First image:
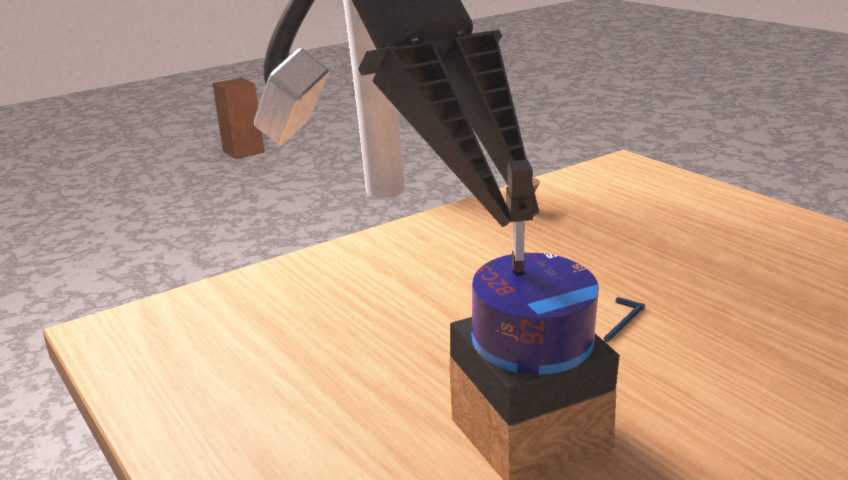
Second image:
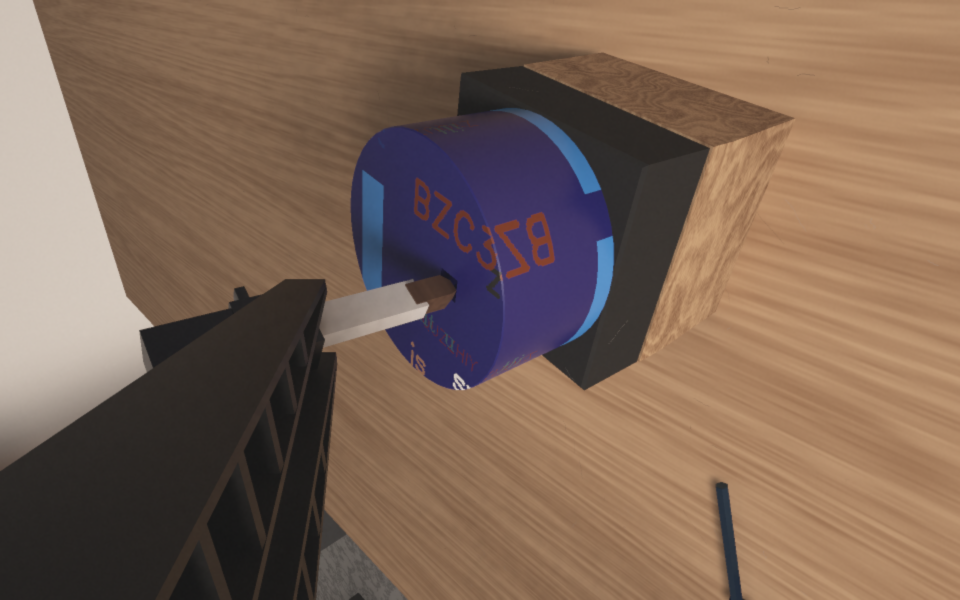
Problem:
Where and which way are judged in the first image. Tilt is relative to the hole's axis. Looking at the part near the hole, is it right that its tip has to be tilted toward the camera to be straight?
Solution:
Yes
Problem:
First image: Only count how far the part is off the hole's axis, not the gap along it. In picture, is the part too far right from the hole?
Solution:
No
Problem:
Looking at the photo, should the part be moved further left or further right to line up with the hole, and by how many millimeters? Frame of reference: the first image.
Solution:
Further right, 1 mm
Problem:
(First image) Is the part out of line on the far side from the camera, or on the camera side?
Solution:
On the far side from the camera, 2 mm.
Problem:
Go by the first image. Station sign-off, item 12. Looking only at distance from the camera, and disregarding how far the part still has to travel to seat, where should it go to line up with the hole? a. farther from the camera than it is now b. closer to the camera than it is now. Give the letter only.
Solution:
b
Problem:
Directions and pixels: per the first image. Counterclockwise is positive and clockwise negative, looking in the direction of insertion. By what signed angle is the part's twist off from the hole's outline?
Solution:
-19°
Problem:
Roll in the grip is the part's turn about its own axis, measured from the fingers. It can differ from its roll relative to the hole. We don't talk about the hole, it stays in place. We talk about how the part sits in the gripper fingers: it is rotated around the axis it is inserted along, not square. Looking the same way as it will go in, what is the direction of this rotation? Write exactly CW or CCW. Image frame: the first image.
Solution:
CW
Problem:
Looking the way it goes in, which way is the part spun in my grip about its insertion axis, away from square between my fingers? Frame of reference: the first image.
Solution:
Clockwise
